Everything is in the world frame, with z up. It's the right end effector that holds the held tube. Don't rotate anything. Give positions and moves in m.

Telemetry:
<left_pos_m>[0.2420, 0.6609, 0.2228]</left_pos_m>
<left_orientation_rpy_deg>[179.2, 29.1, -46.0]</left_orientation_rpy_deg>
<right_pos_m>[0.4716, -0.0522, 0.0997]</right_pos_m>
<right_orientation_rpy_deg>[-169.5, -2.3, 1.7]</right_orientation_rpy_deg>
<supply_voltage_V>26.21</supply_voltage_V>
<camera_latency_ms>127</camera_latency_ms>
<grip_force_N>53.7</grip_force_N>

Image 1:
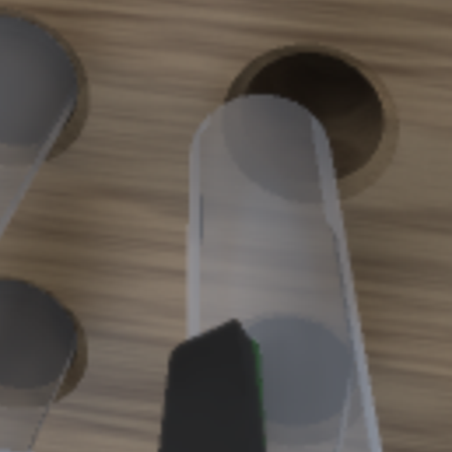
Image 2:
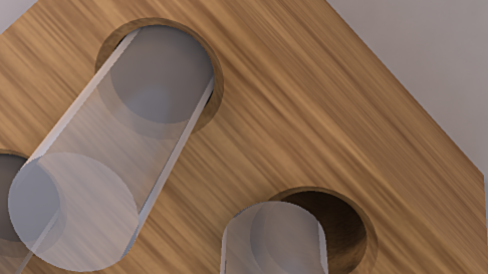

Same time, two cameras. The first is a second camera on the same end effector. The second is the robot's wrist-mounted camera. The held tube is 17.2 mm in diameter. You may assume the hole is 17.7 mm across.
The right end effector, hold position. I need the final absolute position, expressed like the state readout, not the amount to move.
[0.4716, -0.0522, 0.0997]
